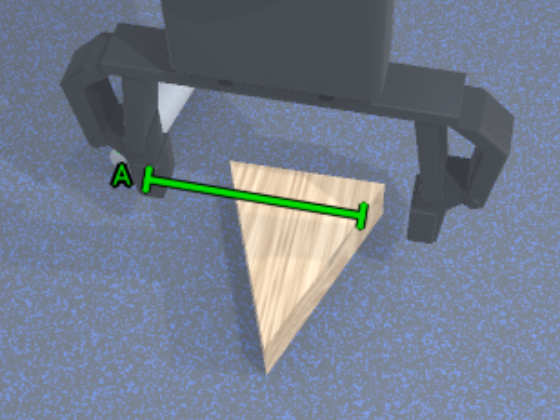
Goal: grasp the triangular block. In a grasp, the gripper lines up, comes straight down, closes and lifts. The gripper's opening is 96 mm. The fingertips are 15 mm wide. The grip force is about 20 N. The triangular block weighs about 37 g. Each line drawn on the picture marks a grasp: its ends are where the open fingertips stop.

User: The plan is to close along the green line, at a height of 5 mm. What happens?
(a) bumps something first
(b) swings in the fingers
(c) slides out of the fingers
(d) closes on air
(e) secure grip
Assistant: a
